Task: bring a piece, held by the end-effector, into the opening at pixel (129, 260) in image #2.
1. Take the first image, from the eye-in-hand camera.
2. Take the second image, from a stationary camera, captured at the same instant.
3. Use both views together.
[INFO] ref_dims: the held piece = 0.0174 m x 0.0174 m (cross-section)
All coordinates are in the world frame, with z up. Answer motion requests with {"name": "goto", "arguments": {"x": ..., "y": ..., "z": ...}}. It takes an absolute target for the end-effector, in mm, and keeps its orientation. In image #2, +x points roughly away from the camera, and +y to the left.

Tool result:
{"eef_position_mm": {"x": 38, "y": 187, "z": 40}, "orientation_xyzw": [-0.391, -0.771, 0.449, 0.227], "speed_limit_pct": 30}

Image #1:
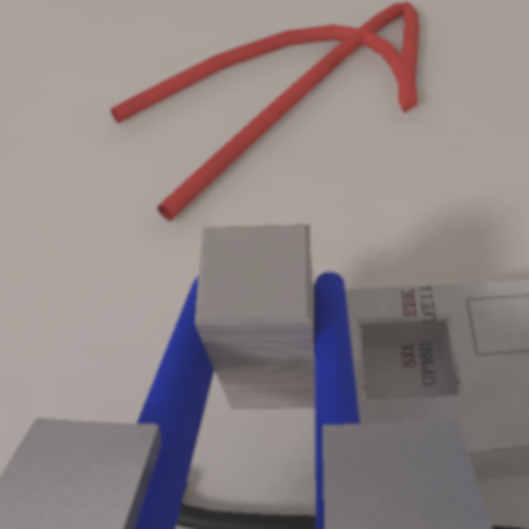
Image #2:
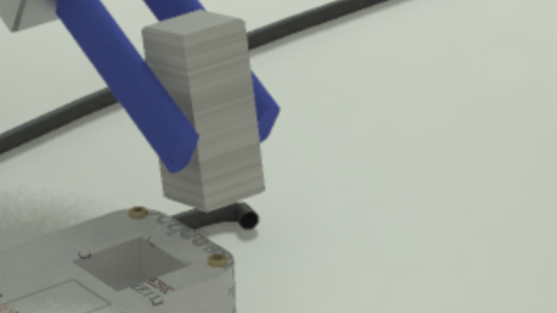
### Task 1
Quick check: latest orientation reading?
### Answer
[-0.391, -0.771, 0.449, 0.227]

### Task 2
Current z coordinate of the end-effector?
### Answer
40 mm
